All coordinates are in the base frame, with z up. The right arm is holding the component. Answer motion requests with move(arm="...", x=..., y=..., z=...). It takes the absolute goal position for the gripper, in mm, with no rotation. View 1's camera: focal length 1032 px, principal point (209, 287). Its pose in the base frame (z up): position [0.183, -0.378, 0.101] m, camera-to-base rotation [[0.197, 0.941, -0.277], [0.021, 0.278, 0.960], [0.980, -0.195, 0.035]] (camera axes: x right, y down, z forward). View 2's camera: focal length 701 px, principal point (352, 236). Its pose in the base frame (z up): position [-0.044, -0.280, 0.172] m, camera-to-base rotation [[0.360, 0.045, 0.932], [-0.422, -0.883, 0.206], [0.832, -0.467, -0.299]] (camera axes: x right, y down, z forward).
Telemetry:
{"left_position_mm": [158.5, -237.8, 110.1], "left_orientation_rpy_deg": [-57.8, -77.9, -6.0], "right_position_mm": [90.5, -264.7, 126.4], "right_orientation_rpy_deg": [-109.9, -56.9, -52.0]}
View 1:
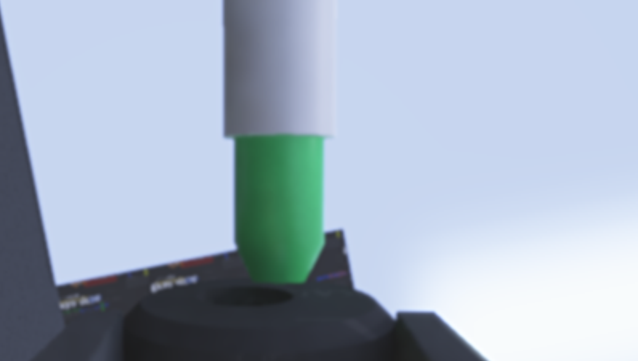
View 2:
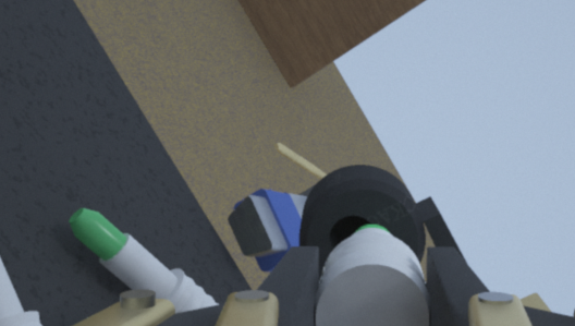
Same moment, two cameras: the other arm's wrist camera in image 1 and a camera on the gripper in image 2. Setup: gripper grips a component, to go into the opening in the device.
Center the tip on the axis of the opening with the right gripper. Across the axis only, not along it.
move(arm="right", x=88.3, y=-262.1, z=122.2)

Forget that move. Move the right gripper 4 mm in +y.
move(arm="right", x=90.5, y=-260.7, z=126.4)
